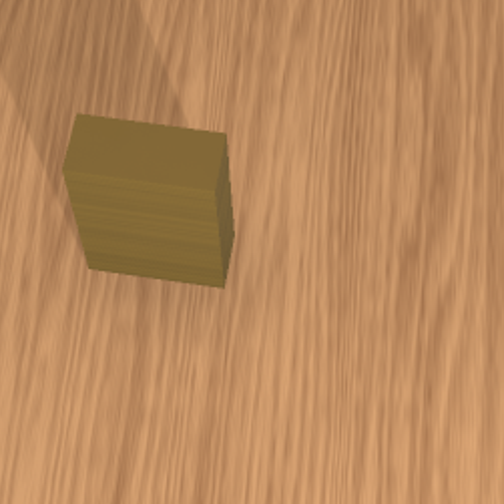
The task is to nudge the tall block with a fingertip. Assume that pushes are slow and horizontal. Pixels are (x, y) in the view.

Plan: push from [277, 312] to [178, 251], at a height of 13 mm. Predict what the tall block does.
It slides along with almost no turn.
